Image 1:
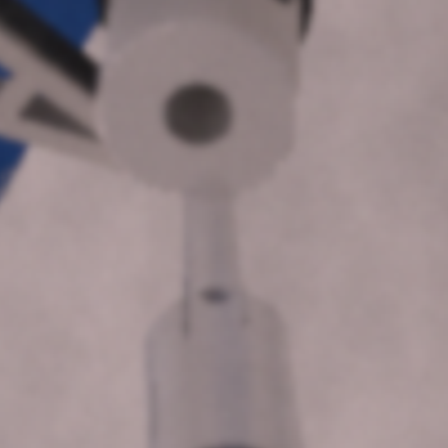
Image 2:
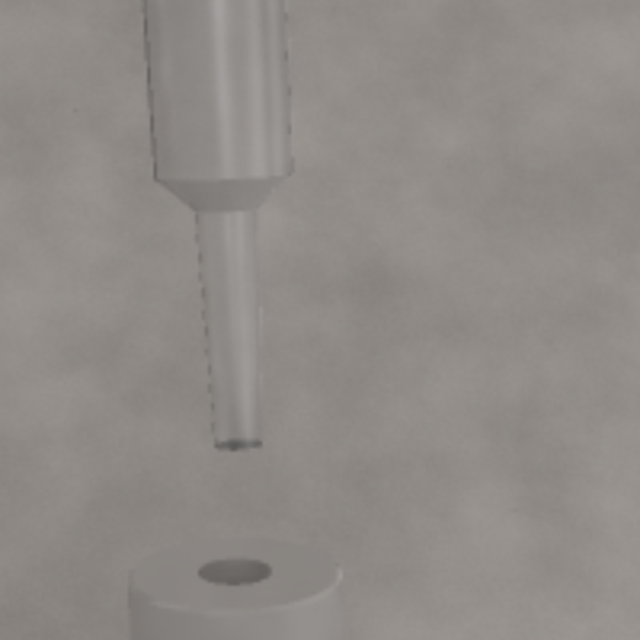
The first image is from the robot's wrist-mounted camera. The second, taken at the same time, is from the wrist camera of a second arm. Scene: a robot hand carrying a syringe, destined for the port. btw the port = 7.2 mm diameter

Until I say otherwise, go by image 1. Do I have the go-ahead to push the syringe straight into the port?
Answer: Not yet. Tilt the syringe's rear end 3.7° to the left, pivoting on its leading end. Move the syringe 1 mm to the left and 2 mm nearer to the camera. Then slide it straight in.
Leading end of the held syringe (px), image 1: (207, 193)
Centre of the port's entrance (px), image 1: (198, 114)
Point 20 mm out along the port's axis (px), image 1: (191, 224)
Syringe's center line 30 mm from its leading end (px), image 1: (220, 384)
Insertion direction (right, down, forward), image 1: [0.00, -0.63, 0.78]
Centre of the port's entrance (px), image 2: (235, 571)
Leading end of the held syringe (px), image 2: (238, 444)
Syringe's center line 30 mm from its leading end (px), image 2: (220, 117)
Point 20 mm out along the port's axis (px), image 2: (231, 366)
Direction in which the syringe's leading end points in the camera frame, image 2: [0.05, 0.96, 0.27]
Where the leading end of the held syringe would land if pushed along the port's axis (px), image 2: (241, 564)
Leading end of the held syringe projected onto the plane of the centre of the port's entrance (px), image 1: (210, 129)
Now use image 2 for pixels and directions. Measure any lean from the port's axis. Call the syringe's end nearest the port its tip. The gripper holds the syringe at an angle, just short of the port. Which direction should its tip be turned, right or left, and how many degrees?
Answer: Left, 2.0 degrees
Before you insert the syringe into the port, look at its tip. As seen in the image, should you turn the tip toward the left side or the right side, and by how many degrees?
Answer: The left side, 2.0 degrees
